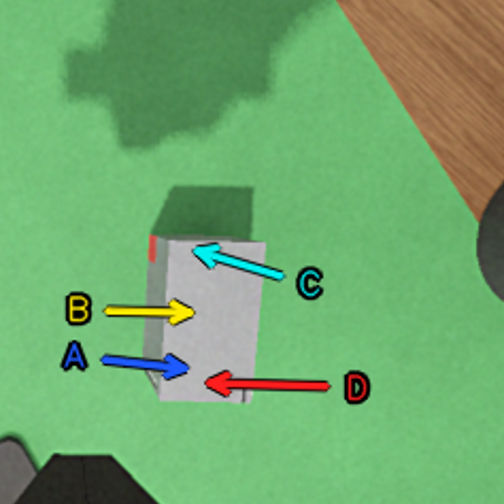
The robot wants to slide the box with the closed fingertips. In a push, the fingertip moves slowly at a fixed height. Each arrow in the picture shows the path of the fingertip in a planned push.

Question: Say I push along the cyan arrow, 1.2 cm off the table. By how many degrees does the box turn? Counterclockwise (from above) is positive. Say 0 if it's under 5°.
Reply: 43
